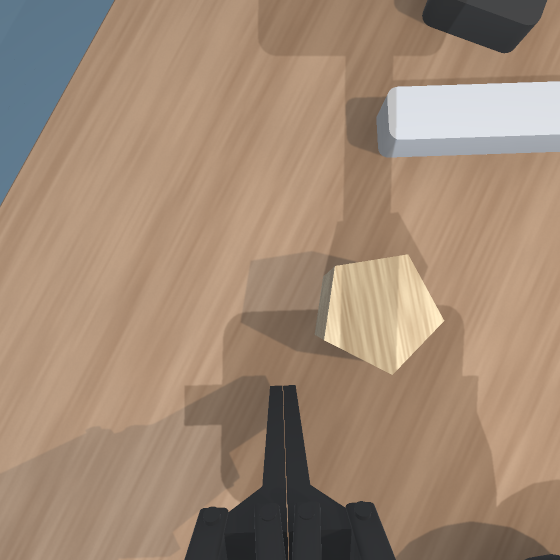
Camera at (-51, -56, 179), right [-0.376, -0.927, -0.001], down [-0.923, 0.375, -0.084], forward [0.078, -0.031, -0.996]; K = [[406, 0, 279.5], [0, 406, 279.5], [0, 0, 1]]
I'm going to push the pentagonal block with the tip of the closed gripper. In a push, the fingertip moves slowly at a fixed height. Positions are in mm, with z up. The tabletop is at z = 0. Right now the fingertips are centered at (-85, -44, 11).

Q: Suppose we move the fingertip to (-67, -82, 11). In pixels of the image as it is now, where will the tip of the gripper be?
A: (354, 327)

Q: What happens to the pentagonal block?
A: It slides along with almost no turn.

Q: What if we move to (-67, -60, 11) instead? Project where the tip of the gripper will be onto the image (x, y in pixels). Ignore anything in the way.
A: (303, 348)

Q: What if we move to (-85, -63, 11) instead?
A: (326, 387)

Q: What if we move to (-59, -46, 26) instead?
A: (263, 345)

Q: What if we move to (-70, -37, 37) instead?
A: (249, 388)

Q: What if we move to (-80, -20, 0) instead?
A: (228, 410)
